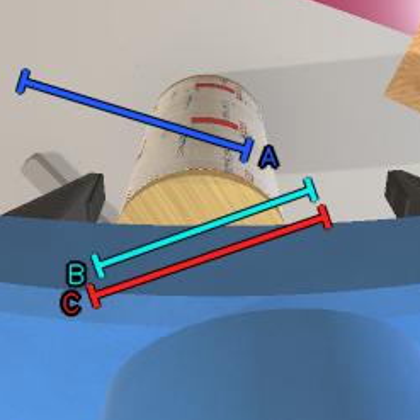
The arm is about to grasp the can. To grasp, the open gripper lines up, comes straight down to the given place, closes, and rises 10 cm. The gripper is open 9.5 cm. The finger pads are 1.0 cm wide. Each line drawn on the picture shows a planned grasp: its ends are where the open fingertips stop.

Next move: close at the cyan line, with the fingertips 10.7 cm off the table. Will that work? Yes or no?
Yes
